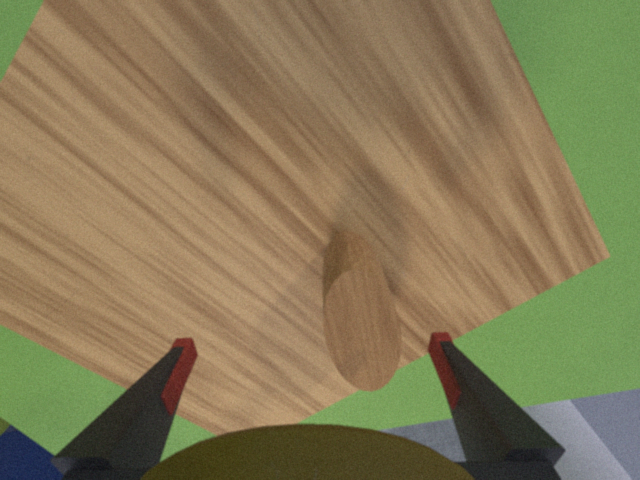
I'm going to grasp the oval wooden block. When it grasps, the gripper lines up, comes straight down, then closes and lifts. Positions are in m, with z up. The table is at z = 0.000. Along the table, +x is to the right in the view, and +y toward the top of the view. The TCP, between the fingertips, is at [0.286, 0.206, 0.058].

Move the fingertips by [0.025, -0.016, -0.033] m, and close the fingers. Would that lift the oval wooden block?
Yes.

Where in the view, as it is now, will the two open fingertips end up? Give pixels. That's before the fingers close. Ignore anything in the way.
[270, 318] and [448, 314]

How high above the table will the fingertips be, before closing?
0.025 m

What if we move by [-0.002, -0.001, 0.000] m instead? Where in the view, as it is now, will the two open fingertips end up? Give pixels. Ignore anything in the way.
[190, 348] and [422, 343]

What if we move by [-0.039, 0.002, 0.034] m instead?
[25, 432] and [338, 426]

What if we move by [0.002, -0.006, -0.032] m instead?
[224, 304] and [408, 300]

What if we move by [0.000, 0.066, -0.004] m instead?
[156, 187] and [463, 180]
